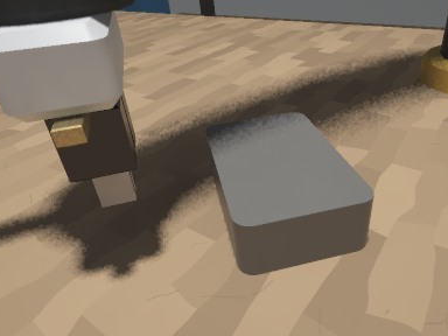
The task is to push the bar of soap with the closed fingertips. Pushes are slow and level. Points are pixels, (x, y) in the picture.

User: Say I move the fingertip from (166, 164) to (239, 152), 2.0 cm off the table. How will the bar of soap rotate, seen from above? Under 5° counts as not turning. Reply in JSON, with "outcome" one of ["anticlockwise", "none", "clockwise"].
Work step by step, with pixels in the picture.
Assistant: In the picture, it goes mostly right.
The center of mass is at (276, 178). Projected to the push's height, it's at (276, 165).
The push's line passes above the center of mass.
Pushing right, above the center of mass, turns it clockwise.
Answer: {"outcome": "clockwise"}
